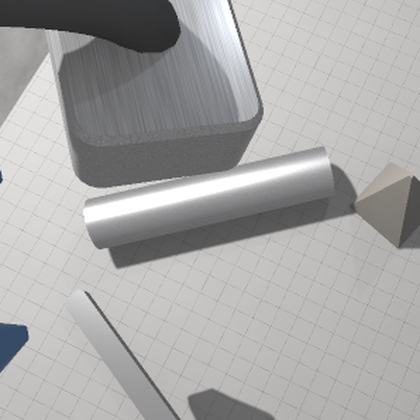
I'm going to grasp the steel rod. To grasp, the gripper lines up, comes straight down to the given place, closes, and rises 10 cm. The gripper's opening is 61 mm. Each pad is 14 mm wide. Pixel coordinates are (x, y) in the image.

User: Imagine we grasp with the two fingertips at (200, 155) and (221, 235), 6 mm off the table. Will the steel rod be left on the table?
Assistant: No.
